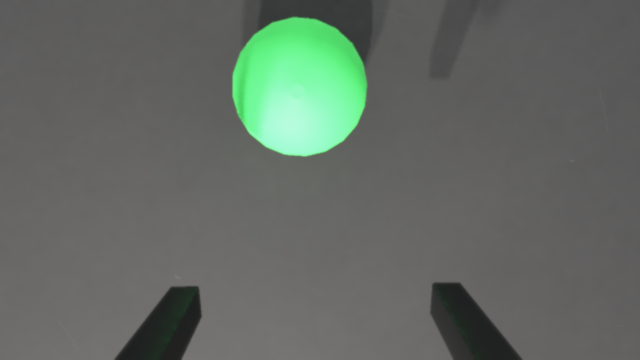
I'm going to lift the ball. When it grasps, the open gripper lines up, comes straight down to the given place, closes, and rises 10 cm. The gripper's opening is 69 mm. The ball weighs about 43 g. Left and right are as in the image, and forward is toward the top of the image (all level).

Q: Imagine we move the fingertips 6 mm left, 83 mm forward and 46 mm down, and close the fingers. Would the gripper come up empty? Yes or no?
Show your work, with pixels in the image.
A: Open fingertips: [201, 26] and [393, 25]
Their height above the table: 32 mm
Way in: clear.
The fingers overlap it by 14 mm from their tips.
They meet a corner or a slope.
That's too steep for friction to hold.
Answer: Yes

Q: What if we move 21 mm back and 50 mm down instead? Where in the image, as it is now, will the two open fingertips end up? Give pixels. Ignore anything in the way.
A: [237, 281] and [393, 279]

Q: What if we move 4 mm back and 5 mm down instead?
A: [205, 305] and [425, 302]

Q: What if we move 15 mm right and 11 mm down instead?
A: [257, 283] and [468, 280]

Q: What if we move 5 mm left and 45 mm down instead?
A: [219, 240] and [386, 238]
